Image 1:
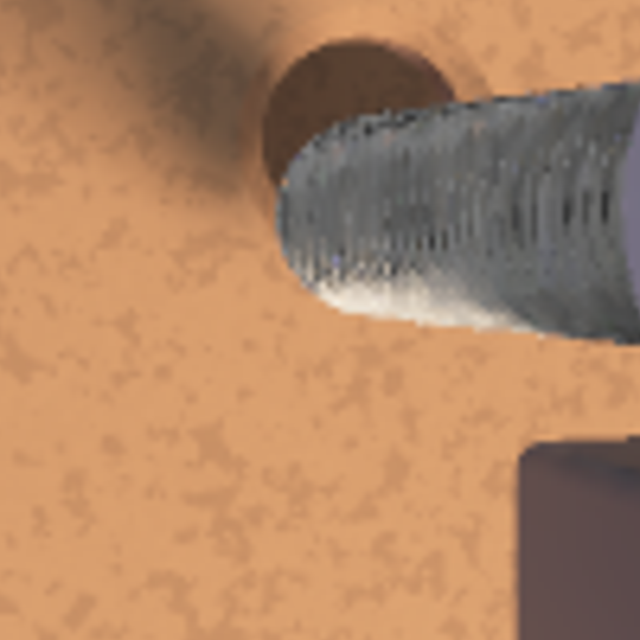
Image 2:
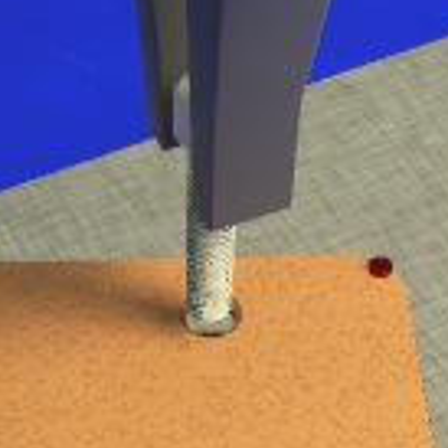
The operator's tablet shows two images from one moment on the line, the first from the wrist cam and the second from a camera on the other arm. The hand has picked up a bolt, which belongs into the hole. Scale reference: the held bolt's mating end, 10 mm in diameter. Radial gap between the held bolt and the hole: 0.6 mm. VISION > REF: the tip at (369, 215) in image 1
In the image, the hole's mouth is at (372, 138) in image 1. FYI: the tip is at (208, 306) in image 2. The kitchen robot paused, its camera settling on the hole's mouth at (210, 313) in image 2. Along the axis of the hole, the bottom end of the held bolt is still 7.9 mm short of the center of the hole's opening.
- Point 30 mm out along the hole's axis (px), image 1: (552, 118)
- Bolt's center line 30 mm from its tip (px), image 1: (599, 211)
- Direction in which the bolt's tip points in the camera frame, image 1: [-0.47, 0.06, 0.88]
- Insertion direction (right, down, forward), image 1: [-0.43, 0.06, 0.90]
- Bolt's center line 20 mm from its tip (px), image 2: (210, 242)
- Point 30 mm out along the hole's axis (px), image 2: (208, 221)
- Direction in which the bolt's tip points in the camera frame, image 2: [-0.07, 0.69, 0.72]
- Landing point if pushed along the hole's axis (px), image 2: (208, 329)
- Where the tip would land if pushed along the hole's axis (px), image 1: (332, 215)
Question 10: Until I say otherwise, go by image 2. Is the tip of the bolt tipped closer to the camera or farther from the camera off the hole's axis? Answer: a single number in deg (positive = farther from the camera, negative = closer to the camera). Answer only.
-1
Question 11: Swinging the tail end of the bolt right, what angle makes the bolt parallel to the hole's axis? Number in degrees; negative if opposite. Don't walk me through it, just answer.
-2
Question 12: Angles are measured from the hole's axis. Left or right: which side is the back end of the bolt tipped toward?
Right
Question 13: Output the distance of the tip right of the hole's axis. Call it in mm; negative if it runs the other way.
-1
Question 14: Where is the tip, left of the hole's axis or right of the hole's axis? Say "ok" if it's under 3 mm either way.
ok
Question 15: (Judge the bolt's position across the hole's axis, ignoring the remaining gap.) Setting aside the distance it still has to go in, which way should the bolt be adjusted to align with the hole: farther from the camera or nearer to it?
Farther
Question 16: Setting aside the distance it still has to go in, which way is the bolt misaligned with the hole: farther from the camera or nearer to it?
Nearer
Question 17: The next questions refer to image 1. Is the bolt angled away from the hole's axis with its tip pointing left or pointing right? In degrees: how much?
Left, 3°
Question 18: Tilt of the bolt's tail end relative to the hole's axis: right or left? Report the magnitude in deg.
Right, 3°
